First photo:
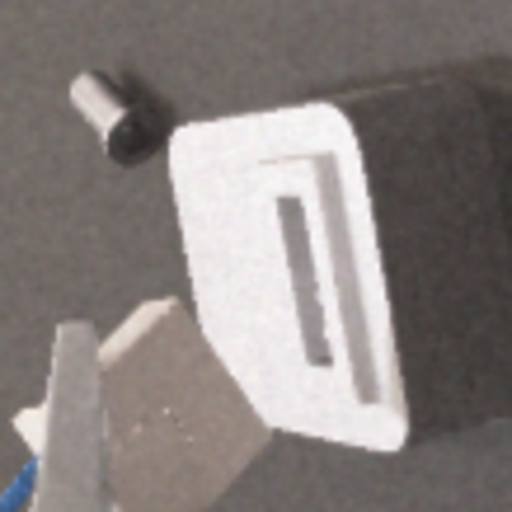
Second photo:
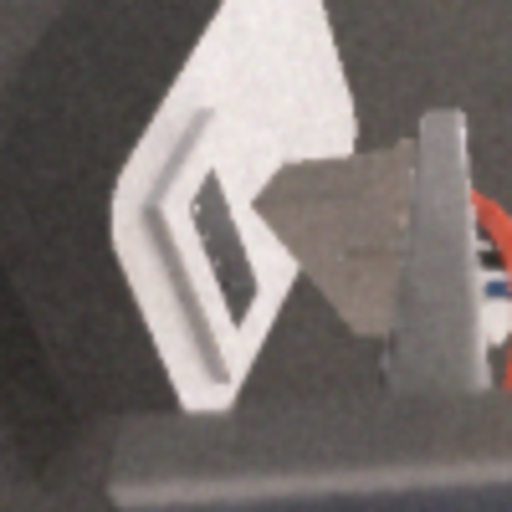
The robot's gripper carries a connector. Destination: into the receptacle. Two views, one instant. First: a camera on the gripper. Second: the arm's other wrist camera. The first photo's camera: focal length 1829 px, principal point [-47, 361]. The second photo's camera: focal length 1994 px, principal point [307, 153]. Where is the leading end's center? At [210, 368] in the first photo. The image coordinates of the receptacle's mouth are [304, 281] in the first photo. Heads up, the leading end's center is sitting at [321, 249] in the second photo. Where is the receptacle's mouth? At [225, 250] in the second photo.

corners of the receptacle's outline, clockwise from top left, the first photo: [274, 195], [301, 194], [334, 369], [306, 365]
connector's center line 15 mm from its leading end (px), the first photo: [125, 457]
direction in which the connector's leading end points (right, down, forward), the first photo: [0.67, -0.63, 0.40]
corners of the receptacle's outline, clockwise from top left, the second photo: [213, 162], [260, 288], [236, 334], [187, 208]
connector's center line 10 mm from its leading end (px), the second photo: [380, 246]
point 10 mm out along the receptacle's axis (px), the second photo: [306, 259]
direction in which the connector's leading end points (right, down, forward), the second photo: [-0.60, 0.07, 0.80]
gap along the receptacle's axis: 15 mm
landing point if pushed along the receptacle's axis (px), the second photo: [194, 235]
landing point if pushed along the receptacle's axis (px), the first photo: [330, 337]
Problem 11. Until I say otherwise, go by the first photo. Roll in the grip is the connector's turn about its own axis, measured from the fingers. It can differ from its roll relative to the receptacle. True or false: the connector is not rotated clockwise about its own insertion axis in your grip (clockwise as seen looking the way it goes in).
True
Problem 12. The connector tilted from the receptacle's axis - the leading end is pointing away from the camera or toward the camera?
away
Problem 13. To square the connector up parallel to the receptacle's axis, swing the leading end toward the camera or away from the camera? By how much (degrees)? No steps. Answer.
toward, 11.8°
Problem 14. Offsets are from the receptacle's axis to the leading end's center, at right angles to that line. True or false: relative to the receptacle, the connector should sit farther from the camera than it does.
True
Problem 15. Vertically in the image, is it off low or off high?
Low
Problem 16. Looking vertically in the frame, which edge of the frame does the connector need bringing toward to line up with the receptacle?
The top edge
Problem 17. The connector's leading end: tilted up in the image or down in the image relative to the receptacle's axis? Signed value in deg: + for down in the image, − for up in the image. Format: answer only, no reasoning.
-27.2
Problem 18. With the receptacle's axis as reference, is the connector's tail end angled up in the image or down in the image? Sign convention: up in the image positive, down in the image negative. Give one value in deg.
-27.2
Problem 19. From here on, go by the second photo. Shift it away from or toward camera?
Away
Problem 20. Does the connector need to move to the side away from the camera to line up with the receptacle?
Yes
